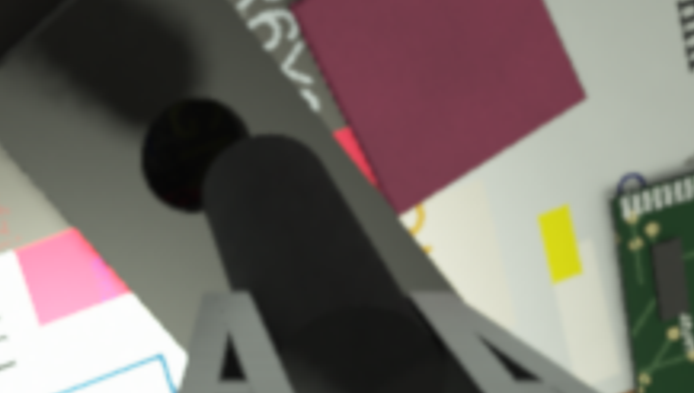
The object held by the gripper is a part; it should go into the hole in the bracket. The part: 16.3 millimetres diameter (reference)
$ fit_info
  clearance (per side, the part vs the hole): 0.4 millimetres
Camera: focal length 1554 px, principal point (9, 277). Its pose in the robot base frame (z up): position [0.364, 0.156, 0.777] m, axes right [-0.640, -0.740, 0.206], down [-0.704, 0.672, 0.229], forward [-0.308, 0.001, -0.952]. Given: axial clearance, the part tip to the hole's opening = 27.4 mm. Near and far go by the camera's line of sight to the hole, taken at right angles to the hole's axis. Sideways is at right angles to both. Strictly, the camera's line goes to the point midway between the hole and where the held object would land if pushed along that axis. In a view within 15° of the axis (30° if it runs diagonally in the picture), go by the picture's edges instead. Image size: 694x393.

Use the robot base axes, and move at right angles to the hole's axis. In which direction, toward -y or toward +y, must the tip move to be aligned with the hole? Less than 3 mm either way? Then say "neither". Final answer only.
neither
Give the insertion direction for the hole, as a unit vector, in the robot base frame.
[0.00, 0.00, -1.00]
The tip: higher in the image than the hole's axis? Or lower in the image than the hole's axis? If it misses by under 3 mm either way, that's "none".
none
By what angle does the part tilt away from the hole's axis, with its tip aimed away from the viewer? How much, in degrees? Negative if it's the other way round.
7.8
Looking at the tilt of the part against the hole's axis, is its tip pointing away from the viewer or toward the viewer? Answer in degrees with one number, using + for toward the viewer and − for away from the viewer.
-7.8
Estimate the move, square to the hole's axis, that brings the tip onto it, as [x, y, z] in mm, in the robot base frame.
[0.7, -0.5, 0.0]
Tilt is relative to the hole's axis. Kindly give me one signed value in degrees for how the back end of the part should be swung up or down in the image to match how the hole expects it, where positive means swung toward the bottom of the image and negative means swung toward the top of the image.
-12.2°
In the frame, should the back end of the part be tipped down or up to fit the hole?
up
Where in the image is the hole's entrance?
(197, 155)
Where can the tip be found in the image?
(266, 195)
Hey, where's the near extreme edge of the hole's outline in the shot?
(146, 131)
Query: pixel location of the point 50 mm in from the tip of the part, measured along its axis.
(340, 353)
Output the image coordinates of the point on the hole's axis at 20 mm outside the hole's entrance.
(245, 179)
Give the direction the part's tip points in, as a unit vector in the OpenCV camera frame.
[0.01, -0.36, 0.93]
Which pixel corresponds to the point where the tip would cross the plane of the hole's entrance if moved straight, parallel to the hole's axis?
(197, 161)
